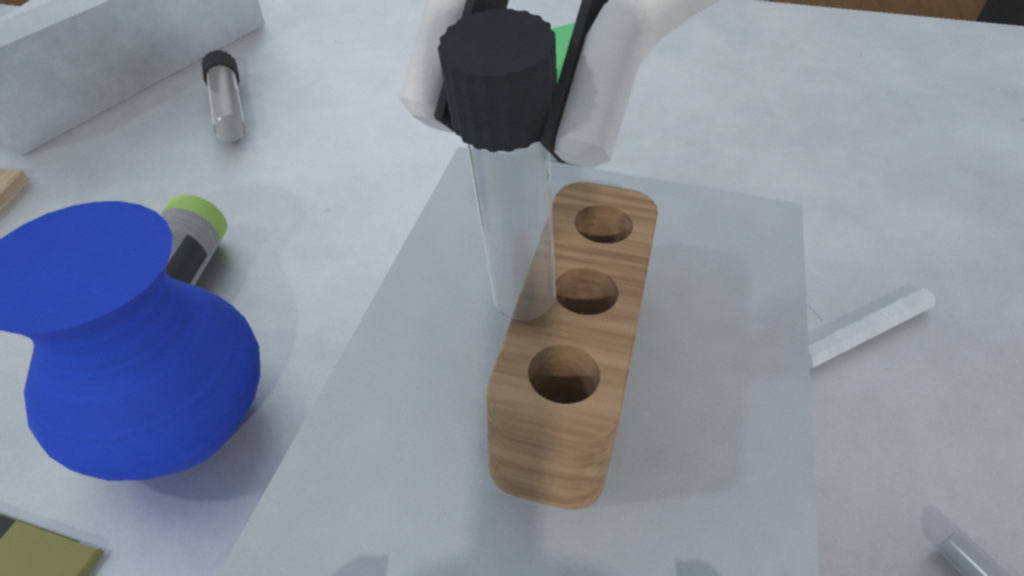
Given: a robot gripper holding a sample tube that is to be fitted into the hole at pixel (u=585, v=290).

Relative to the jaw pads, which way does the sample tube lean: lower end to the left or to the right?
Right
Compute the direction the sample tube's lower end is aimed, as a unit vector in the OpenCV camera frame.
[0.08, 0.61, 0.79]
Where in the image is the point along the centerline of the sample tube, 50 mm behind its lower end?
[504, 112]
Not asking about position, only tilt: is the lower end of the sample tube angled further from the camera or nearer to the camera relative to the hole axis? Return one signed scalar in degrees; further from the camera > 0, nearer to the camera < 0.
6
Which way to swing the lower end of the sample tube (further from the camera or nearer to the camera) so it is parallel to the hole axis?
Nearer
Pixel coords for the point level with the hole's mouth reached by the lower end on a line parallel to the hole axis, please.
[524, 304]
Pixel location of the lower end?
[524, 297]
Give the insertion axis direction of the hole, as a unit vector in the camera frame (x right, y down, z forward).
[-0.01, 0.68, 0.73]
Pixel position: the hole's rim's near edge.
[584, 314]
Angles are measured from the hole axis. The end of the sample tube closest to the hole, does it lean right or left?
It leans right.
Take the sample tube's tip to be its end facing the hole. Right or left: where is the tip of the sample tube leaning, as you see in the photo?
right
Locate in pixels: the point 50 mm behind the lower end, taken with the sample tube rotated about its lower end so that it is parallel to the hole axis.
[531, 93]
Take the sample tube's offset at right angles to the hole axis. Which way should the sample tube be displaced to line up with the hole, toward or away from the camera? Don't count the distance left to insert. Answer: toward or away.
away
